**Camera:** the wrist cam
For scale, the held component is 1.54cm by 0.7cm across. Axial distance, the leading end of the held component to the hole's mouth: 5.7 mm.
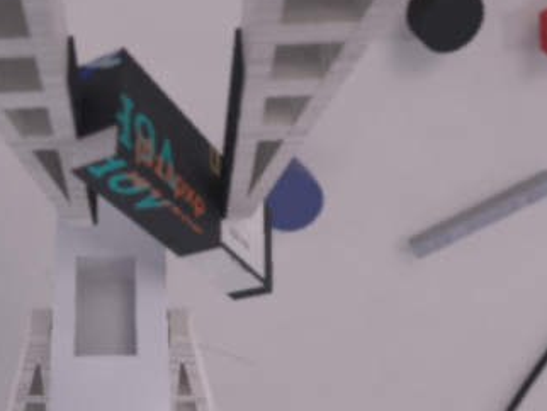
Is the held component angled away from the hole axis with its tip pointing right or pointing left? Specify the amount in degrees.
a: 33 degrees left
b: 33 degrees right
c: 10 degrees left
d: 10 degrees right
b
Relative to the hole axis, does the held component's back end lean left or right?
Left
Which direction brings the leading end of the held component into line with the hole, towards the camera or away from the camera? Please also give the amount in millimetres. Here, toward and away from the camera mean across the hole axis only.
Towards, 11 mm
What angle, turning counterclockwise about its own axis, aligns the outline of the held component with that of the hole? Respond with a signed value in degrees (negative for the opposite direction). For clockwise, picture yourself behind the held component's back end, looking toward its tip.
4
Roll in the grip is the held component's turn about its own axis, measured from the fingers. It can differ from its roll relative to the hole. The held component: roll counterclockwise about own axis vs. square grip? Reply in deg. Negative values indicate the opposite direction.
-4
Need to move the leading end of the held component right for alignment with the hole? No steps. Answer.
No
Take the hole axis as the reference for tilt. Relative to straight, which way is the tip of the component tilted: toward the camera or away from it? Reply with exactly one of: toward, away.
away
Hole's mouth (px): (105, 305)
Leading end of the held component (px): (253, 255)
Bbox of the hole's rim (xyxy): [73, 256, 137, 356]
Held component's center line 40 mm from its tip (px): (123, 133)
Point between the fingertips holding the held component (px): (158, 204)
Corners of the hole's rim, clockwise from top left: (75, 256), (136, 256), (137, 356), (73, 356)
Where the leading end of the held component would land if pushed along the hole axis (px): (247, 271)
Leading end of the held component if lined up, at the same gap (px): (105, 290)
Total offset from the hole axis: 26 mm
